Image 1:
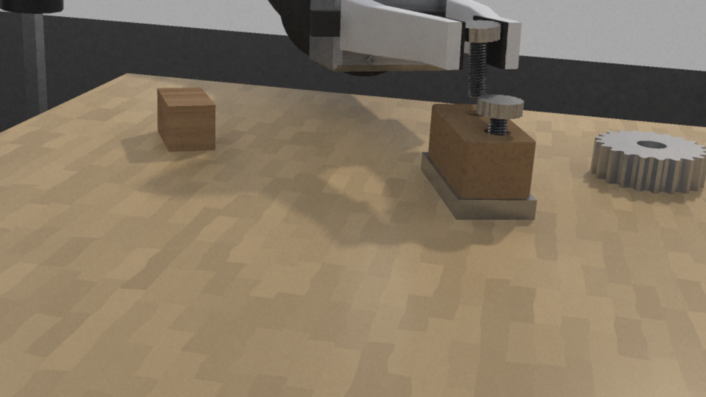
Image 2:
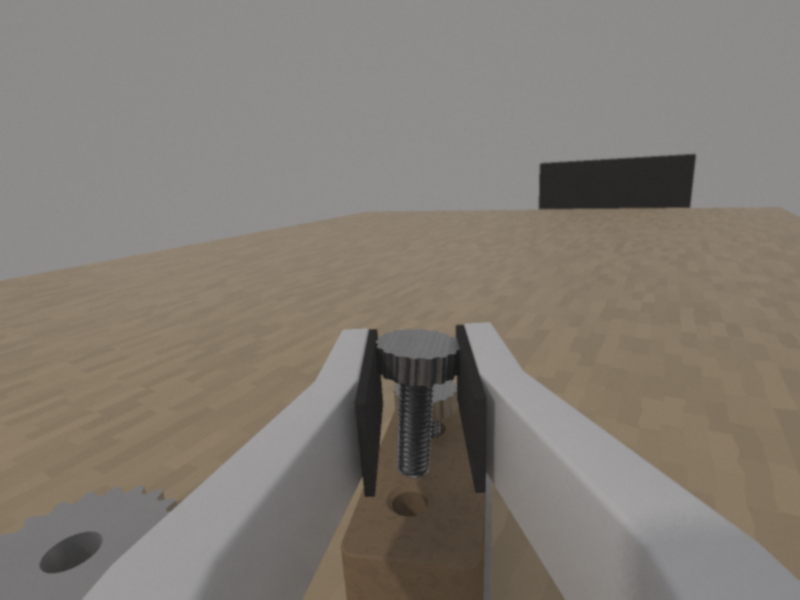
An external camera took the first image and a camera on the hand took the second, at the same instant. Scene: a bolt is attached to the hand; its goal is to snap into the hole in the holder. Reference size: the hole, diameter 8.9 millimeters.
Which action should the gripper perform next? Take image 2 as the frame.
Tilt the bolt's top 5° to the left, pivoting on its leading end. Shift the bolt 1.2 mm to the left and 0.6 mm toward the viewer. Then push it straight in.
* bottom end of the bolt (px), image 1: (477, 95)
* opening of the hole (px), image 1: (477, 113)
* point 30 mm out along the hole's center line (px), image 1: (483, 47)
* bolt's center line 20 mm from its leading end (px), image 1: (478, 51)
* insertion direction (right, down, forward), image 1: [-0.05, 0.95, 0.32]
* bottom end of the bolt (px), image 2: (413, 468)
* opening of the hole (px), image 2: (409, 499)
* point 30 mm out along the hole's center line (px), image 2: (402, 387)
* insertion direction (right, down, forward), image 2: [0.06, 0.96, 0.27]
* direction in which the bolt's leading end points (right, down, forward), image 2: [-0.03, 0.97, 0.26]
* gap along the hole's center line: 8.2 mm
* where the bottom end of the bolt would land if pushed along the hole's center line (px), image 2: (414, 497)
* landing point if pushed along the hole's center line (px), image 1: (475, 113)

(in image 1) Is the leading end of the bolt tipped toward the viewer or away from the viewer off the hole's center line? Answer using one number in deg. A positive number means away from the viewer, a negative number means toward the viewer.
3

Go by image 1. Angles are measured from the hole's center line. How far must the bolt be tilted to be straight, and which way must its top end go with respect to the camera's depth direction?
3 degrees, top end away from the camera
